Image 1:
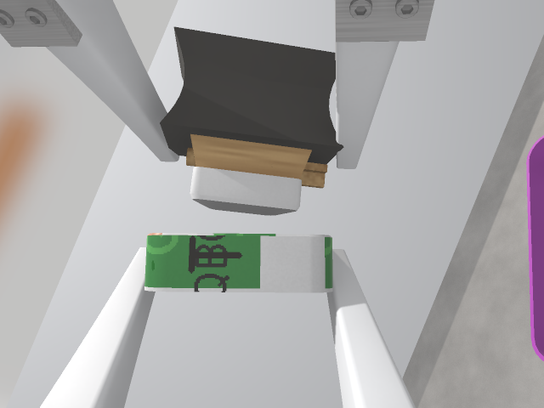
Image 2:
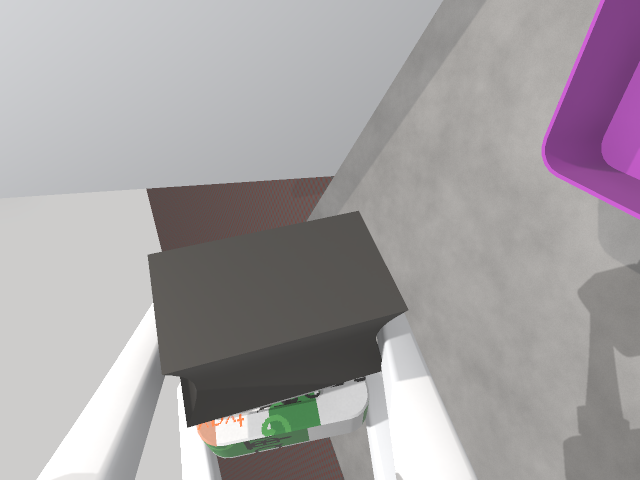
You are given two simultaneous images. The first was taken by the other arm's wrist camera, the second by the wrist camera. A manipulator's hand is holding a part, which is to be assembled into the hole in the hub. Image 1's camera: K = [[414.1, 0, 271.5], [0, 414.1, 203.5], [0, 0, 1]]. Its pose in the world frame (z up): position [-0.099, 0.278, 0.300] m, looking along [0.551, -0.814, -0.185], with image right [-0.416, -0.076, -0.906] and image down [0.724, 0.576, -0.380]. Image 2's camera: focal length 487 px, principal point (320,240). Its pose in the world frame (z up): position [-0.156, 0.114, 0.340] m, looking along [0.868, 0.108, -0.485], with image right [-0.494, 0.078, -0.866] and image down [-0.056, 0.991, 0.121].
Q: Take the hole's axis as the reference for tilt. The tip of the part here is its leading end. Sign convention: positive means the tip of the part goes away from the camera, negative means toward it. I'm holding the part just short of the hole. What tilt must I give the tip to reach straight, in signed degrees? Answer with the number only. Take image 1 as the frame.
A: 2.5
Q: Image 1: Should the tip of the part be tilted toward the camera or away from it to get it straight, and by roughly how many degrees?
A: Away from the camera, 2.5°
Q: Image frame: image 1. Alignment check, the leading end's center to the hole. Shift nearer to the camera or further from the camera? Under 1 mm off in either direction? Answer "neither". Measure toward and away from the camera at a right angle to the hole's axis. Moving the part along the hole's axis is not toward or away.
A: further
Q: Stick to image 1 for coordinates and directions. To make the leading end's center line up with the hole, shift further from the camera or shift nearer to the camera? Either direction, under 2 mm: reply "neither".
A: further
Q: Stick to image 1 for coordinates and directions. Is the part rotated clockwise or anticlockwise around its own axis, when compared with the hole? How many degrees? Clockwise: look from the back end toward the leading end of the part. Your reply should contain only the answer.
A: 6.6° anticlockwise
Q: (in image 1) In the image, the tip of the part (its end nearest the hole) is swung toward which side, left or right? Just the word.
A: left
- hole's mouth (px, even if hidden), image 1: (227,236)
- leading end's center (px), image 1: (243,208)
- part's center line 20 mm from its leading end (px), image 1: (249,149)
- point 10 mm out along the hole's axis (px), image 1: (228,206)
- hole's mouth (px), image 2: (264,378)
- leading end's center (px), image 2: (279,373)
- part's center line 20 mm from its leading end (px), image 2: (277,342)
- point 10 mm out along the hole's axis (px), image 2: (260,367)
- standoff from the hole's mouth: 9 mm
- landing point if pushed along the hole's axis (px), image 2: (281,383)
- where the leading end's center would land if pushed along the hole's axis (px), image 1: (243,236)
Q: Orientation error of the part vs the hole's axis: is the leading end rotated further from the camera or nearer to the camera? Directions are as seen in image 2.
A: nearer
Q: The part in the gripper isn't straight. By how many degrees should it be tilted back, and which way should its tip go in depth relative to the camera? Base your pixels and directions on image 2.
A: 2.2°, tip away from the camera
